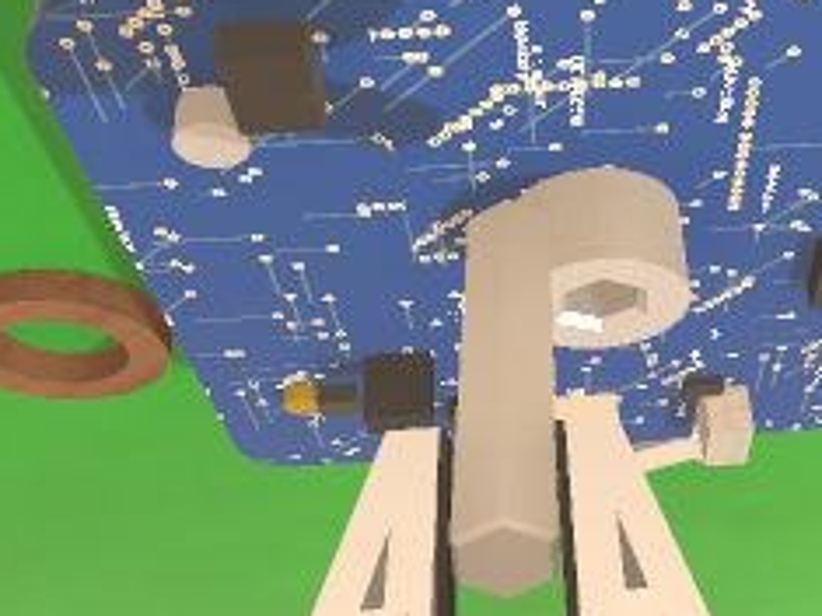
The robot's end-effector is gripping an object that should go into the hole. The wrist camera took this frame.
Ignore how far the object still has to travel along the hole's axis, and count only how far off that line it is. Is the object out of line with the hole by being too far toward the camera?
Yes
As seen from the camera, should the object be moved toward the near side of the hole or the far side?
far
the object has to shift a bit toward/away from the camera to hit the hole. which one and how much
away, 18.3 mm
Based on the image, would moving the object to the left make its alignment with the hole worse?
Yes
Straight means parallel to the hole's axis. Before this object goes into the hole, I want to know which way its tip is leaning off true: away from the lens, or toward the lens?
Away from the lens
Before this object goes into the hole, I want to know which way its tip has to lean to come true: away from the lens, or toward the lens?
Toward the lens
